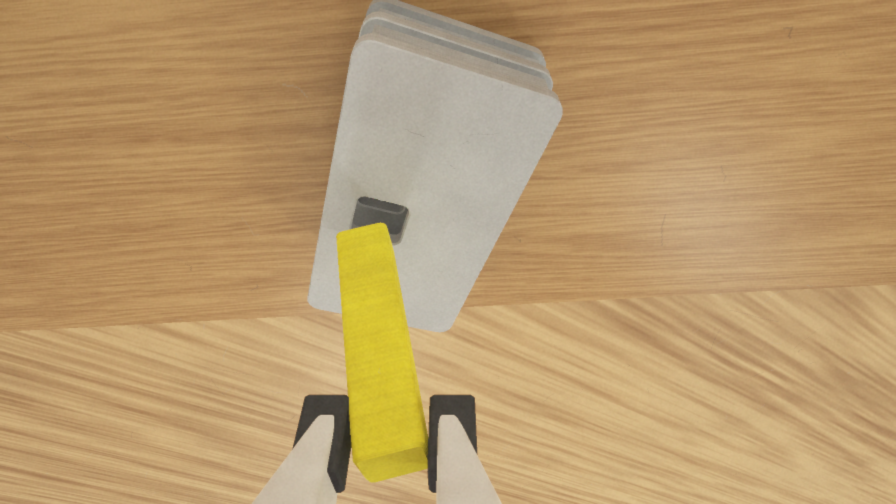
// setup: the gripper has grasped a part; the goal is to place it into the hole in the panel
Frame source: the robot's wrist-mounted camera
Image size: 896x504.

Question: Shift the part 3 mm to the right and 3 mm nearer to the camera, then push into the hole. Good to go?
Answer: No. Swing the part's rear end 12° to the left, pivoting on its tip. Twist it 25° clockwise, as seen from its rear end. Then make that move, and push it straight in.

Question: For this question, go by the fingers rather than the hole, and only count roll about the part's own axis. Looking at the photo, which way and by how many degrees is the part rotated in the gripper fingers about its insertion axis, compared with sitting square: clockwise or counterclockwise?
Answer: counterclockwise, 7°

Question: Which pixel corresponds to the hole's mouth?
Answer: (379, 221)

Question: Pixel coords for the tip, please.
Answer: (365, 242)

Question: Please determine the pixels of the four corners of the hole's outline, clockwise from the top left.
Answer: (358, 195), (410, 208), (398, 245), (349, 234)

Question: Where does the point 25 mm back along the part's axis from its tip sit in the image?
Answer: (374, 305)

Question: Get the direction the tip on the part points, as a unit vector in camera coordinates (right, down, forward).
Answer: [-0.21, -0.71, 0.67]

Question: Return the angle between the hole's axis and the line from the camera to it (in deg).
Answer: 41

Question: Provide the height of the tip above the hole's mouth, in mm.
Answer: 7

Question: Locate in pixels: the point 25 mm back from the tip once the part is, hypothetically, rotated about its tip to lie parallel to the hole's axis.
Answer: (354, 304)

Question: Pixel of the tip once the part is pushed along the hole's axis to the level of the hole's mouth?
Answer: (368, 227)
